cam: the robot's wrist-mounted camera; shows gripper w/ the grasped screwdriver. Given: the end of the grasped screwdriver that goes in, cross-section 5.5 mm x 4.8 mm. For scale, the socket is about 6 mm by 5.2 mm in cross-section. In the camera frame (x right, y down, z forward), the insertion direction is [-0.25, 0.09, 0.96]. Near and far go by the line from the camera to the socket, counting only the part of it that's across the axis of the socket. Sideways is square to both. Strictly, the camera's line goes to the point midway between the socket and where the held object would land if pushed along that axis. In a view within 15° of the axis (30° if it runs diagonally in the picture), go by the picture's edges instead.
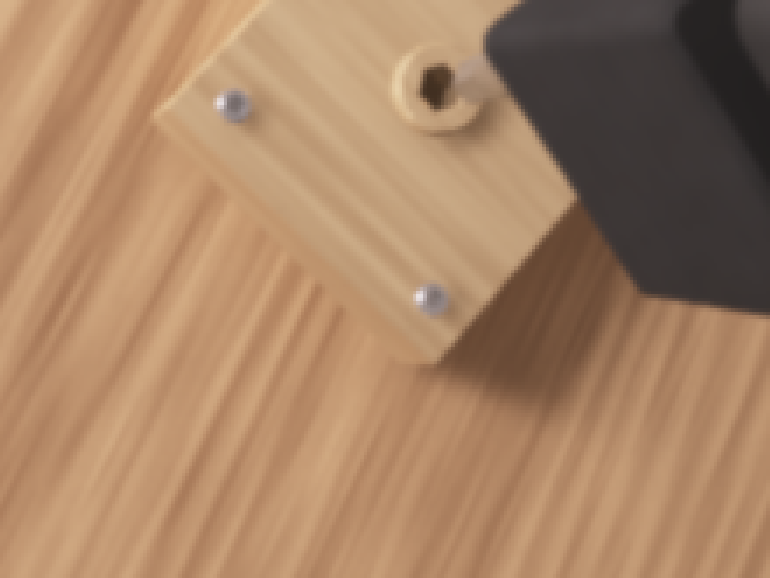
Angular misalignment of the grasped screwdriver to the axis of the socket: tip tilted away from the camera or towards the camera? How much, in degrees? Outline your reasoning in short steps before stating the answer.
Tip at [474, 82]
10 mm back along its center line: [498, 73]
If it were straight, that would be at [509, 68]
The difference has a component of 11.7 px towards the camera
At about 8.55 px/mm, that's 11.7 / 8.55 = 1.4 mm
Its back end leans asin(1.4 / 10) = 8° that way, so its tip points away from the camera
Answer: Away, 8 deg
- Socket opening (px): [442, 87]
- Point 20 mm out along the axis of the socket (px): [509, 60]
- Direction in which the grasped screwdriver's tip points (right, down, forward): [-0.12, 0.04, 0.99]
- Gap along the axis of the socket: 9.8 mm
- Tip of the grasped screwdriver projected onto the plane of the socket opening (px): [443, 94]
